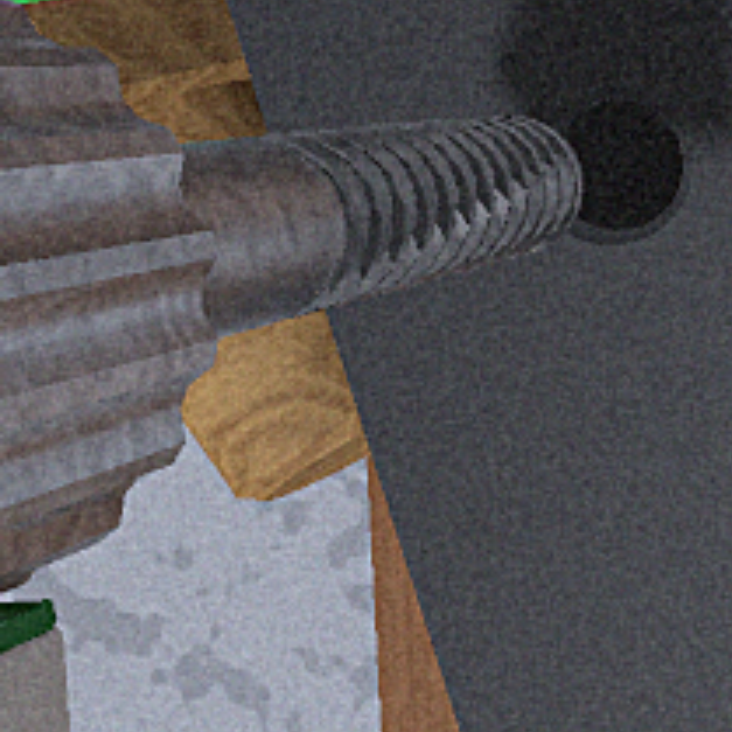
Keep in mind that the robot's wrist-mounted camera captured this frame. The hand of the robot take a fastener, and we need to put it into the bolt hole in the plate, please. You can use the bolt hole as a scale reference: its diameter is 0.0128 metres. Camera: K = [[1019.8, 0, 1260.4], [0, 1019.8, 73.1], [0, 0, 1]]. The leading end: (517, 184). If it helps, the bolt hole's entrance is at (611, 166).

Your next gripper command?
It's lined up and straight, so push it straight in.
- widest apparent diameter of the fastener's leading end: 138 px
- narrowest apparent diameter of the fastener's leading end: 135 px
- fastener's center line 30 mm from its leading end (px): (122, 254)
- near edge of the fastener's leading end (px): (584, 172)
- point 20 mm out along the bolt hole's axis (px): (449, 194)
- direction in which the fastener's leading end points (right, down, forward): [-0.01, -0.02, 1.00]
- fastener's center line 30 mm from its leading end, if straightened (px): (124, 252)
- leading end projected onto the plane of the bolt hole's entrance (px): (611, 167)
